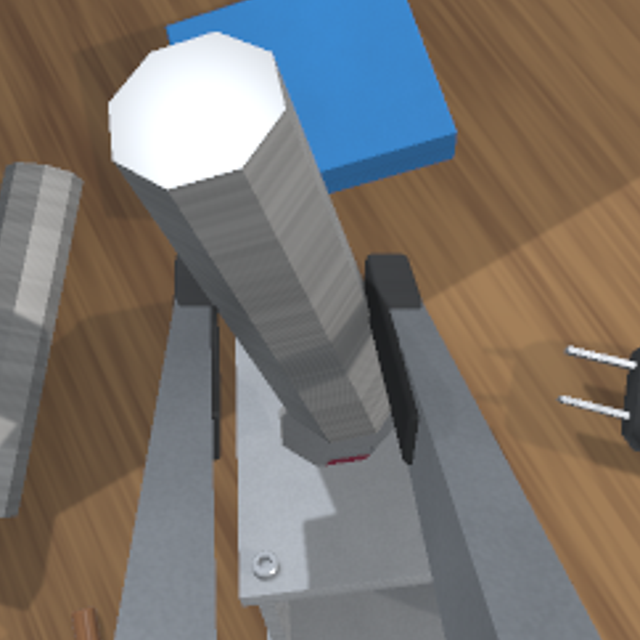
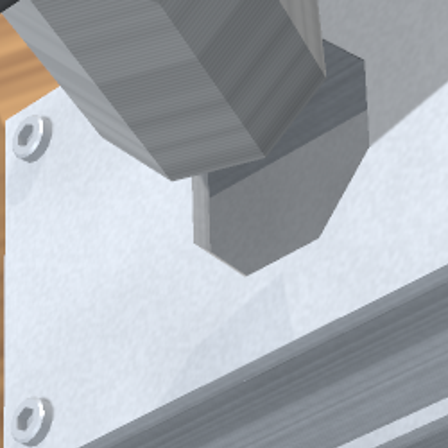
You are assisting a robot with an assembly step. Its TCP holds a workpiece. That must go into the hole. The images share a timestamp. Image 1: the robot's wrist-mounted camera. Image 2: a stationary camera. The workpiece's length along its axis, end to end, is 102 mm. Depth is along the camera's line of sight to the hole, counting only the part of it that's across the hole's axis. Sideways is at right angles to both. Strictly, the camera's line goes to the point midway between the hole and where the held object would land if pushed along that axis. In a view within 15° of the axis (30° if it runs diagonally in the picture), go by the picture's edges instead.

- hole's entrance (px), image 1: (335, 418)
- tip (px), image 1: (340, 382)
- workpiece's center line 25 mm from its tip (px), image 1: (315, 336)
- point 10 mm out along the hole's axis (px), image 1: (325, 384)
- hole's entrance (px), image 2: (277, 153)
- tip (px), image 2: (208, 65)
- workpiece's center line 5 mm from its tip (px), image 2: (191, 39)
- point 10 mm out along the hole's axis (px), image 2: (208, 114)
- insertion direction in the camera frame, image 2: [0.67, 0.25, 0.70]
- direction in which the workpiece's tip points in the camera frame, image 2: [0.30, 0.29, 0.91]
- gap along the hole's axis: 1.2 cm
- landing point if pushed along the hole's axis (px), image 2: (293, 115)
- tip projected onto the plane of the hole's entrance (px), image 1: (352, 424)

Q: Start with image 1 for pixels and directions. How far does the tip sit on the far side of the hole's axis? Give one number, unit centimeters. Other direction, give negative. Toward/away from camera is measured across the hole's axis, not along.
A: -0.3

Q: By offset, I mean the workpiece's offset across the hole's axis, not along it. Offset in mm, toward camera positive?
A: 3 mm

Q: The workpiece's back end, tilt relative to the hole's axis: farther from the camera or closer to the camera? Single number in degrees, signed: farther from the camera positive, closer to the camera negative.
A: -24

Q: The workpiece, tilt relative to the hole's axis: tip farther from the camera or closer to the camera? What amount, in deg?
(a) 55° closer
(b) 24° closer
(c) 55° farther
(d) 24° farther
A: d

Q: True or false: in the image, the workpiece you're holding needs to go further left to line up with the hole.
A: True

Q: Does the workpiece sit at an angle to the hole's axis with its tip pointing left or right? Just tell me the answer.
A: right

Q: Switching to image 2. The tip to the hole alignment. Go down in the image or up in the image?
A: down

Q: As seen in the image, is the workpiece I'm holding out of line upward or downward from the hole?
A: upward

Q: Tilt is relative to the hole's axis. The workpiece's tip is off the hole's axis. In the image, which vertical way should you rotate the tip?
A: Up

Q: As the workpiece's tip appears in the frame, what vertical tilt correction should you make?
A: Tip tilted up
